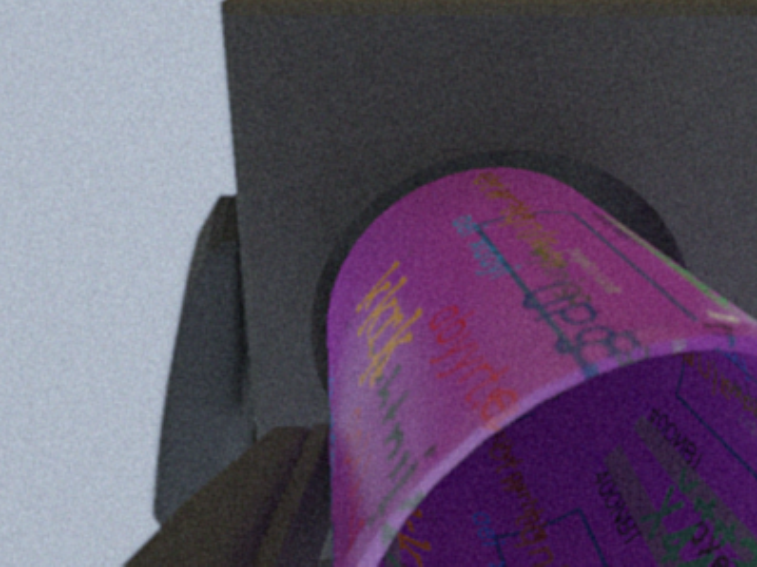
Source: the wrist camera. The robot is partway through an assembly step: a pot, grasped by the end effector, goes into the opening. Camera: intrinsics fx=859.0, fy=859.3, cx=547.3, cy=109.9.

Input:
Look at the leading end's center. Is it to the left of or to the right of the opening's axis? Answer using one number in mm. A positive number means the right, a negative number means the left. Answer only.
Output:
-3.0
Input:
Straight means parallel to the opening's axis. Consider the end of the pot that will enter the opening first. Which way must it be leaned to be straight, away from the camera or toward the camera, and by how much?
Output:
Away from the camera, 2°
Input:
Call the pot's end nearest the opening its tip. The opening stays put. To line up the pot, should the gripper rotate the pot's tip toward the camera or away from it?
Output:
Rotate the tip 2° away from the camera.
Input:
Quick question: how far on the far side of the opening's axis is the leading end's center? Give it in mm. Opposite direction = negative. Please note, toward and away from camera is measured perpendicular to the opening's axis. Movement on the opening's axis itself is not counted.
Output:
-6.4
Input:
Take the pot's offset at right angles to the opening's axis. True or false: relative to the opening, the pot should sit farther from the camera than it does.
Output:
True
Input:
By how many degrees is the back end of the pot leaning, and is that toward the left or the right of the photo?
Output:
12°, toward the right.
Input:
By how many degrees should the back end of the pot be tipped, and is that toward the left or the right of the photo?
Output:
12°, toward the left.
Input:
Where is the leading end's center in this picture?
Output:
(482, 309)
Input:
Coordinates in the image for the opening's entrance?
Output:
(506, 328)
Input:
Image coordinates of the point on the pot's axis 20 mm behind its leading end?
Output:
(528, 395)
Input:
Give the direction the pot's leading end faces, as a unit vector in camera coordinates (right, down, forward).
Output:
[-0.33, -0.29, 0.90]
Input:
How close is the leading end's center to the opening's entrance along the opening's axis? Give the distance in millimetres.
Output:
4.3 mm
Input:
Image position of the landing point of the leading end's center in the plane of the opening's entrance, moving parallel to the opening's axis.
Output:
(480, 293)
